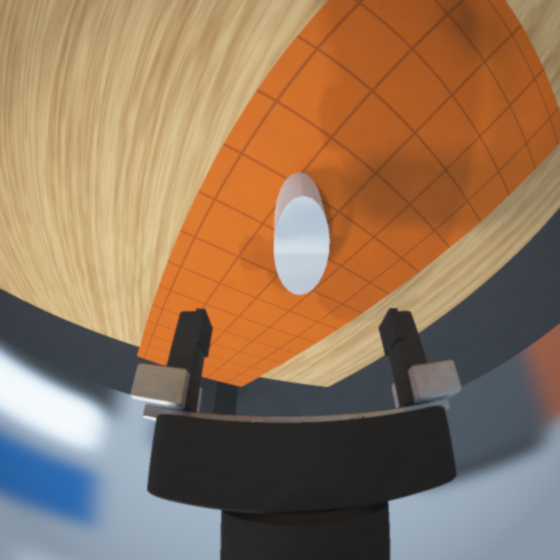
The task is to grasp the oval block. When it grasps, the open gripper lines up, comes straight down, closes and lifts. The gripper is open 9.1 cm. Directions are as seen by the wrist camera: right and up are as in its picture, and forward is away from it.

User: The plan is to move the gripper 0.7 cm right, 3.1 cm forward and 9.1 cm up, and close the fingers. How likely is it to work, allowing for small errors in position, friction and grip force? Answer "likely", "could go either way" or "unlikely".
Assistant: could go either way
